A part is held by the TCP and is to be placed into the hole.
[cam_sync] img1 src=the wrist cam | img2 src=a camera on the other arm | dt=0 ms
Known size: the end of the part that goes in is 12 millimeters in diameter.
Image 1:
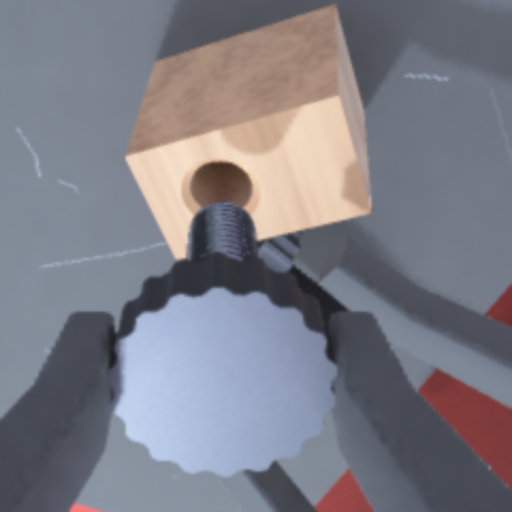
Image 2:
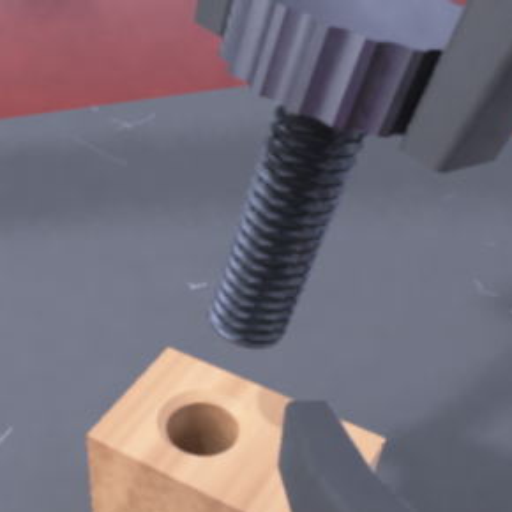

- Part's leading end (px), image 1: (222, 232)
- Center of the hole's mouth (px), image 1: (220, 192)
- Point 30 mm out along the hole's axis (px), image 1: (205, 294)
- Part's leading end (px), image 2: (245, 325)
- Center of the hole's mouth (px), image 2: (203, 422)
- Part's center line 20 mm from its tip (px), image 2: (289, 205)
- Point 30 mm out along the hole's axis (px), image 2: (215, 274)
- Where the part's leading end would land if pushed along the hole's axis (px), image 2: (234, 415)
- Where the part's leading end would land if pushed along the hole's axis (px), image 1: (230, 170)
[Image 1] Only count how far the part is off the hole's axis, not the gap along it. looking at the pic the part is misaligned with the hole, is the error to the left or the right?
to the right
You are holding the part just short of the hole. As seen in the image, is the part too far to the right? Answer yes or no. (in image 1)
Yes
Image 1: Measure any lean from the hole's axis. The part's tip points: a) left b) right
a
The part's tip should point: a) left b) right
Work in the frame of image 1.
b
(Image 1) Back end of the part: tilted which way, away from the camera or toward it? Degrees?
Toward the camera, 12°
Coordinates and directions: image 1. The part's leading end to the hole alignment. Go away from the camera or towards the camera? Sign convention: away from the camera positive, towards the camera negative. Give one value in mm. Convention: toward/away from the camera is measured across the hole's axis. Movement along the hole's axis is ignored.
+5.3
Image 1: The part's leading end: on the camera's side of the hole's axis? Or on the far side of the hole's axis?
Camera's side
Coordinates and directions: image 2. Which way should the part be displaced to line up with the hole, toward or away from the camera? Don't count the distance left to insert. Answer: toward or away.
toward
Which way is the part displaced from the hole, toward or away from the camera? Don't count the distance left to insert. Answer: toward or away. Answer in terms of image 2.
away
